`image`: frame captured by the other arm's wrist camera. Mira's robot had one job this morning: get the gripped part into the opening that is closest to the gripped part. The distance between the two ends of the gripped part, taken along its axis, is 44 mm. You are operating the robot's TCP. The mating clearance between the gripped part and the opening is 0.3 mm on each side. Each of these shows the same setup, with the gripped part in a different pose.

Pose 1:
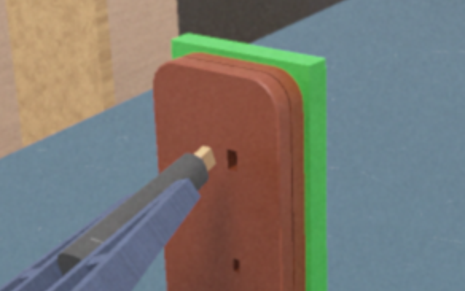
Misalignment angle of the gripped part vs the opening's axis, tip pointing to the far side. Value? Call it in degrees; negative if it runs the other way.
-8
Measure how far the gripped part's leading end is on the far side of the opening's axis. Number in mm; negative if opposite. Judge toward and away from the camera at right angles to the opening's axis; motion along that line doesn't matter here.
-2
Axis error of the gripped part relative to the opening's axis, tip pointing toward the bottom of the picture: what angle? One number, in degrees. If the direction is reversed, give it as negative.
-15
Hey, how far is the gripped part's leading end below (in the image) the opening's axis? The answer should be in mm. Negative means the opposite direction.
-3
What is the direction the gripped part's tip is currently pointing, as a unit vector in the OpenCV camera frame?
[0.57, -0.62, 0.53]

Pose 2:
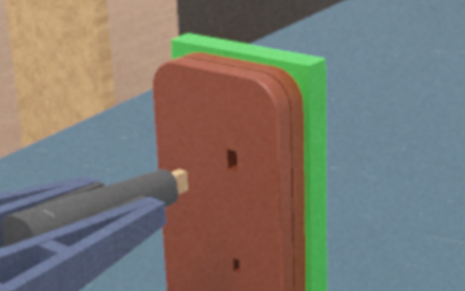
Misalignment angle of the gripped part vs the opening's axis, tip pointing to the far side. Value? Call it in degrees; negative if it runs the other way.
-3
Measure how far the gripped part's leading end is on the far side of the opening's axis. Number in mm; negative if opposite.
-3
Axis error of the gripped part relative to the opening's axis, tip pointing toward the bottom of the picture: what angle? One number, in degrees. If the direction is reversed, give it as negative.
+2
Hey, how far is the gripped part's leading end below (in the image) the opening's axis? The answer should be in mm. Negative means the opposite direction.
-1
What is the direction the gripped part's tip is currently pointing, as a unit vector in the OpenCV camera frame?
[0.66, -0.35, 0.66]

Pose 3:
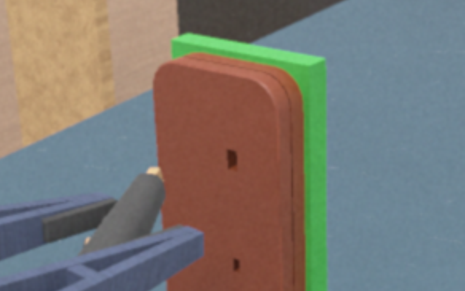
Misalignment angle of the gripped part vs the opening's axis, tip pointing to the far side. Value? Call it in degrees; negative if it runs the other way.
+17
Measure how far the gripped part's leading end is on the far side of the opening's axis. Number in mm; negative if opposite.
-2
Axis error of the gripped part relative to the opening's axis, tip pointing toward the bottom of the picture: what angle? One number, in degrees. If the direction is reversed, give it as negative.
-20
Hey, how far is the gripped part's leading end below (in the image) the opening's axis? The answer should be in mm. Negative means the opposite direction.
-4
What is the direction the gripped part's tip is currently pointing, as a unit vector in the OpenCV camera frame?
[0.23, -0.59, 0.77]

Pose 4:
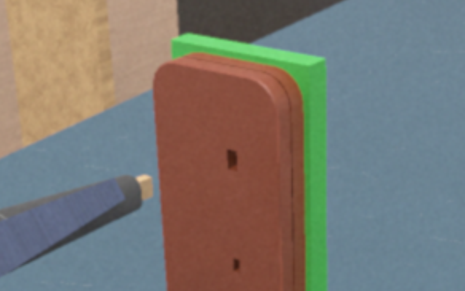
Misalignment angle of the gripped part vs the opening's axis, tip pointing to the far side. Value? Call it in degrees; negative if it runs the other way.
-4
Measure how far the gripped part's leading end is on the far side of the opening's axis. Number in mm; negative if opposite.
-2
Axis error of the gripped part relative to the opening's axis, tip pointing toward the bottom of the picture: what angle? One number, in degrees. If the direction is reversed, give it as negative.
+3
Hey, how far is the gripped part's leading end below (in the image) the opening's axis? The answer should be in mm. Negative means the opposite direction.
-3
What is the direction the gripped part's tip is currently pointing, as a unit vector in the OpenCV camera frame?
[0.68, -0.34, 0.65]

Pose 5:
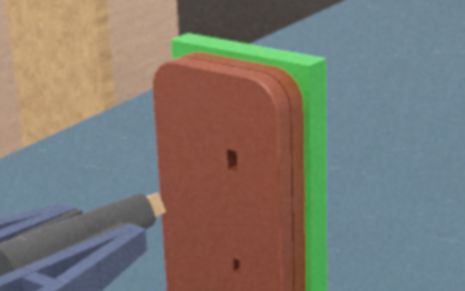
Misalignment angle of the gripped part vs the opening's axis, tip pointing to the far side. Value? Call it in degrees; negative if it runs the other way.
0
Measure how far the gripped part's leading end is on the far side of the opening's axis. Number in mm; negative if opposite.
0
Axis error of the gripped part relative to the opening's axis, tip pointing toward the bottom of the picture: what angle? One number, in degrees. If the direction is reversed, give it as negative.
0
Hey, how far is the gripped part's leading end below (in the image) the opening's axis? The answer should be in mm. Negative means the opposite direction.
+2
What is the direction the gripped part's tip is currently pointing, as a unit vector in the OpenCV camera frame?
[0.62, -0.37, 0.69]

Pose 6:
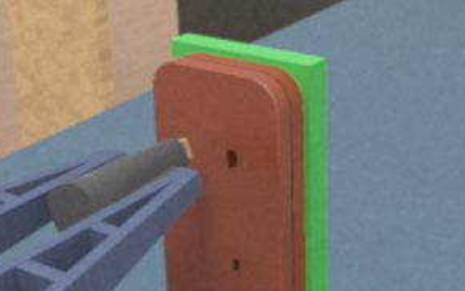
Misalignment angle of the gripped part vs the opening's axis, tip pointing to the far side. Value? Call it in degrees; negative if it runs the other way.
+10
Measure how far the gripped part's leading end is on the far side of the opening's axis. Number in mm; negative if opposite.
+5
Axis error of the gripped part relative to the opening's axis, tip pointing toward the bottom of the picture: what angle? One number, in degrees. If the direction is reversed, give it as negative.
-4
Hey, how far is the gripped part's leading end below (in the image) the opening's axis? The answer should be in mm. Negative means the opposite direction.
-7
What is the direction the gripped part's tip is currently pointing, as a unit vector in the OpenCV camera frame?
[0.46, -0.39, 0.80]

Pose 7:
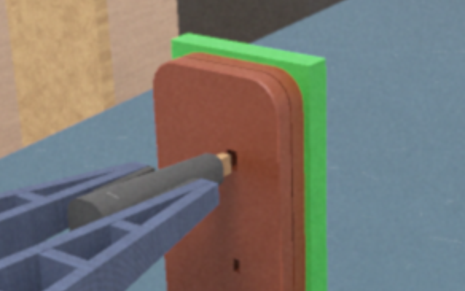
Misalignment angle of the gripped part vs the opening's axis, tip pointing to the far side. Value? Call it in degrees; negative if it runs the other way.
0
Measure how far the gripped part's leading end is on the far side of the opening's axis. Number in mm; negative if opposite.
0
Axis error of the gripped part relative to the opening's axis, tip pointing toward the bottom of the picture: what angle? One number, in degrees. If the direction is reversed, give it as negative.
0
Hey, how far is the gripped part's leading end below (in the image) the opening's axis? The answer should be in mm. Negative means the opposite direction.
0
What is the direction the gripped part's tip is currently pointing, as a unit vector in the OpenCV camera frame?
[0.62, -0.37, 0.69]

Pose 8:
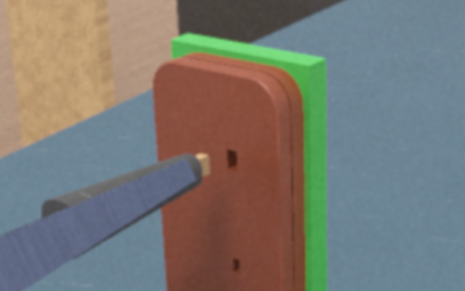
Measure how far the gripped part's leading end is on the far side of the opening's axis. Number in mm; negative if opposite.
0
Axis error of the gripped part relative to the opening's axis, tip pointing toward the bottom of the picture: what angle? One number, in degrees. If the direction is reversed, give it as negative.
0
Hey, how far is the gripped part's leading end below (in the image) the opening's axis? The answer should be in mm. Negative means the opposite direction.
-2
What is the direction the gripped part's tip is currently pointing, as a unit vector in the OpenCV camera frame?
[0.61, -0.37, 0.70]
